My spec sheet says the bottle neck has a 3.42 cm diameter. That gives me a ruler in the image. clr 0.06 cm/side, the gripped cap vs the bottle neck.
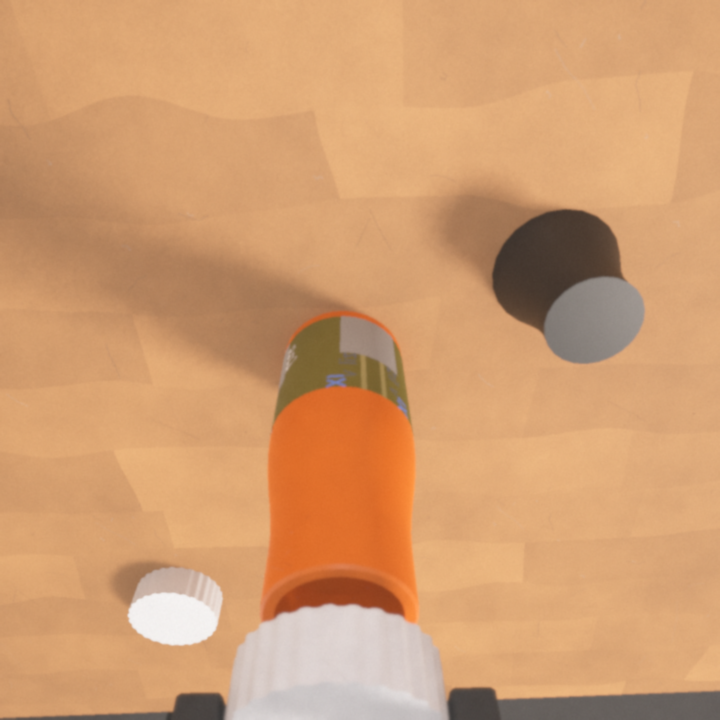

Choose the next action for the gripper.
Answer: It's lined up and straight, so guide it straight on.

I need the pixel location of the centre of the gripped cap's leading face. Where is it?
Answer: (338, 667)

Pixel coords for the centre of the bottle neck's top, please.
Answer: (339, 618)

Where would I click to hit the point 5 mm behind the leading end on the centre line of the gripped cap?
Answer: (337, 693)

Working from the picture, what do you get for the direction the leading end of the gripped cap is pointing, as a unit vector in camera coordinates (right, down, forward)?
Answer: [-0.02, -0.54, 0.84]

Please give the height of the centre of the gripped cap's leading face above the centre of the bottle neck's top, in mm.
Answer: 11 mm

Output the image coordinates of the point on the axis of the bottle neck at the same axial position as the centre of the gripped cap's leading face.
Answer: (338, 668)

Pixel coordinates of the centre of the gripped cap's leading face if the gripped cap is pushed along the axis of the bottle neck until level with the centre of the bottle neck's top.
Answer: (338, 617)

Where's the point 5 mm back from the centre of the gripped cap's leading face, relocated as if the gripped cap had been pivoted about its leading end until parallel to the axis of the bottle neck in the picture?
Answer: (337, 693)
